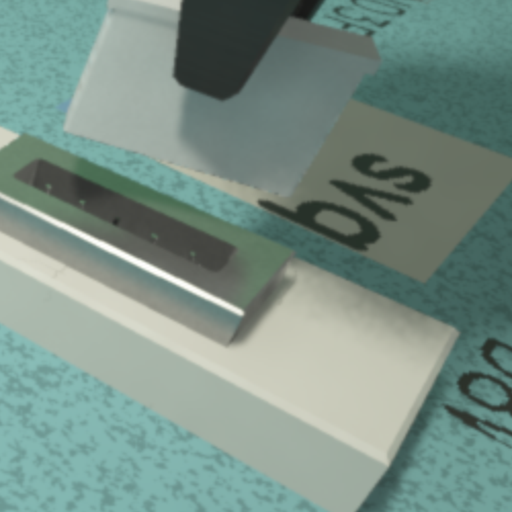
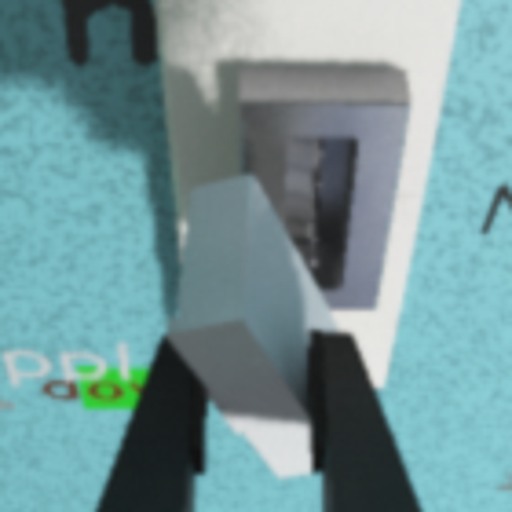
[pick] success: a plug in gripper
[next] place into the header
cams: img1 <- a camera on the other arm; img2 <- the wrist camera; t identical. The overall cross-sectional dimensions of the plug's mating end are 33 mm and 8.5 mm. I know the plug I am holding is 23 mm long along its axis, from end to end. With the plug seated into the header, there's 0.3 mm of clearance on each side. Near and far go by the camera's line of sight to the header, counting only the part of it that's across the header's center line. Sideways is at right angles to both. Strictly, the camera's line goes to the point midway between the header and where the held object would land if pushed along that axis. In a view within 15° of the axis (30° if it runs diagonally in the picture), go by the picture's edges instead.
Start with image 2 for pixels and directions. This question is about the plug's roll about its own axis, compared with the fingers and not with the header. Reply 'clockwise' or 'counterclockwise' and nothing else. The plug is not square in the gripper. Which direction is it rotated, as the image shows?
counterclockwise
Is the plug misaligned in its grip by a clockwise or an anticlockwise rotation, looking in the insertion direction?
Anticlockwise
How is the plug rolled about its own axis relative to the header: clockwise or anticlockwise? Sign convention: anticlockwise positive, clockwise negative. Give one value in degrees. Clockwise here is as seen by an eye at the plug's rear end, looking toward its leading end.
22
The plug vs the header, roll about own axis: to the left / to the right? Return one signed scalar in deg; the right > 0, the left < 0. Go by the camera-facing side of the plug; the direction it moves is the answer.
-22
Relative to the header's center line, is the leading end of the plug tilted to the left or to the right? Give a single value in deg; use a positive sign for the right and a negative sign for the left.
3
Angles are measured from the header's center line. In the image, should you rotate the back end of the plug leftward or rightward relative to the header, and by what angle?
Rightward, 3°
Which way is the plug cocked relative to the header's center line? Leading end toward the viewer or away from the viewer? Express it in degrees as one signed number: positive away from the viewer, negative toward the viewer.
3
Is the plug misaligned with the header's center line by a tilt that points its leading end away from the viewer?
yes
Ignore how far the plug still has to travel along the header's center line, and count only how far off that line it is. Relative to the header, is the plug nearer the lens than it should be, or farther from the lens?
Nearer
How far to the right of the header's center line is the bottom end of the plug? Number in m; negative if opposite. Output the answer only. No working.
-0.007
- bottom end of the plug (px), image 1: (173, 152)
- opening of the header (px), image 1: (120, 210)
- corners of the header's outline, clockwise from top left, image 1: (10, 176), (38, 156), (241, 248), (217, 274)
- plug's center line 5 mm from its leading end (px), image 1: (187, 124)
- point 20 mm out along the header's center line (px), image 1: (163, 97)
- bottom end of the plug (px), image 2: (270, 262)
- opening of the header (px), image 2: (317, 220)
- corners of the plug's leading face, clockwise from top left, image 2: (188, 187), (252, 171), (339, 326), (283, 337)
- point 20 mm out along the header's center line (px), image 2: (323, 341)
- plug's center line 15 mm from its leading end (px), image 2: (265, 355)
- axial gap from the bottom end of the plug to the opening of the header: 0.009 m
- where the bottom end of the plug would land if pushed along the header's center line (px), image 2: (269, 209)
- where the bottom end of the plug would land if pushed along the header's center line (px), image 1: (153, 201)
